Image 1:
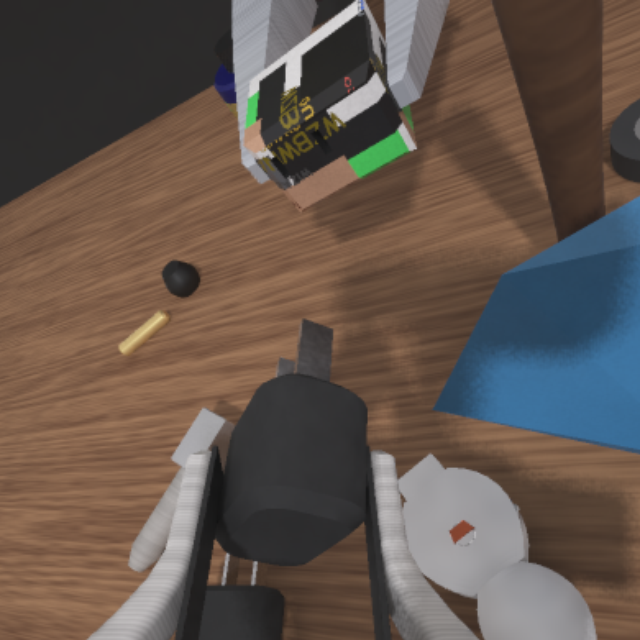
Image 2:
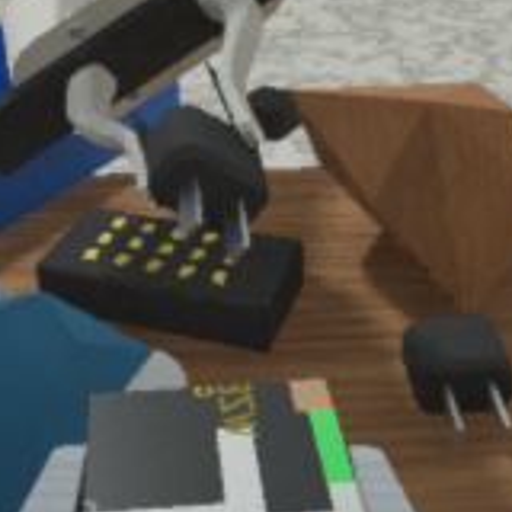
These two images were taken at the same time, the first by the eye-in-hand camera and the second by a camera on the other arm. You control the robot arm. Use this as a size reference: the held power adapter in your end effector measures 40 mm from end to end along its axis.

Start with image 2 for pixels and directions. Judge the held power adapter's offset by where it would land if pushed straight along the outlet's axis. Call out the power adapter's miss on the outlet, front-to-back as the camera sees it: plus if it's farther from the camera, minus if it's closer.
+2.3 mm
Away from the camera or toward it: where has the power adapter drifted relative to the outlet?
Away from it
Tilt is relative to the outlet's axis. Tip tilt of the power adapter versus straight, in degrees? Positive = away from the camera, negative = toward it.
+7°
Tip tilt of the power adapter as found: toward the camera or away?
As found, the tip is tilted 7° away from the camera.
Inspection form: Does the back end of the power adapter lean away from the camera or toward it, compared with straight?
The back end leans 7° toward the camera.
